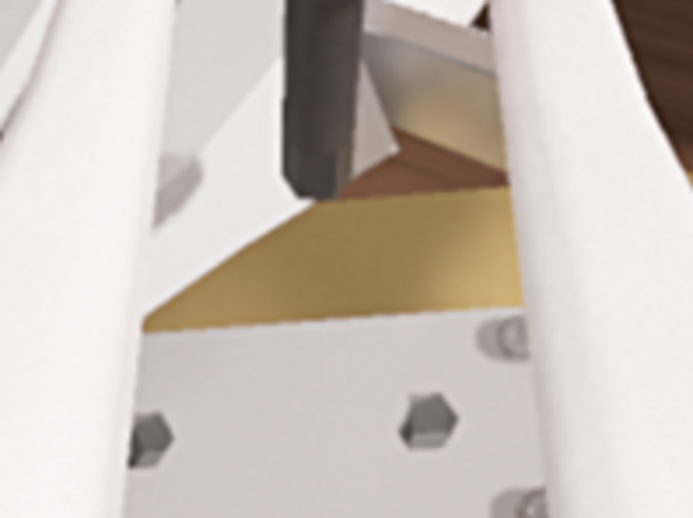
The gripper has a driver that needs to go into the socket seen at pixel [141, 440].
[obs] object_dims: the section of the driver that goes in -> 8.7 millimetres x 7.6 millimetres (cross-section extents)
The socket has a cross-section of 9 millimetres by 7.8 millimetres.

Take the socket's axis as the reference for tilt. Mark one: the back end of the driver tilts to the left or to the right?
right
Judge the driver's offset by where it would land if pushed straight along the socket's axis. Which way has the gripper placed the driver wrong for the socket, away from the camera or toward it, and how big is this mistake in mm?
Away from the camera, 2.7 mm.
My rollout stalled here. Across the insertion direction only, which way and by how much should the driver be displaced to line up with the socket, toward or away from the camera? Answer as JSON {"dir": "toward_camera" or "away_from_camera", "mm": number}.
{"dir": "toward_camera", "mm": 2.7}
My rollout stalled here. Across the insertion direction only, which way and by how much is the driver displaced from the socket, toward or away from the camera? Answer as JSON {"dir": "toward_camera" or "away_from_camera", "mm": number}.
{"dir": "away_from_camera", "mm": 2.7}
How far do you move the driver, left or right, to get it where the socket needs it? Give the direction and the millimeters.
30.3 mm left
